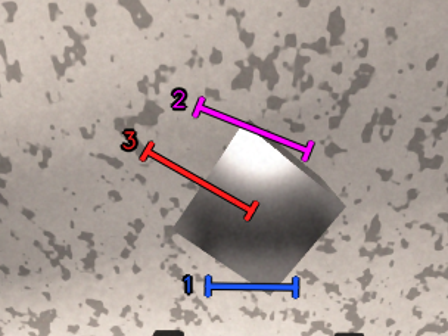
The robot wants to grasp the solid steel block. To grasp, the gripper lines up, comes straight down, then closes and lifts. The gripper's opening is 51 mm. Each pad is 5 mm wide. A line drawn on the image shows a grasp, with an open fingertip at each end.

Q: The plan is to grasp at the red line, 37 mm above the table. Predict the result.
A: A finger hits the solid steel block on the way in.
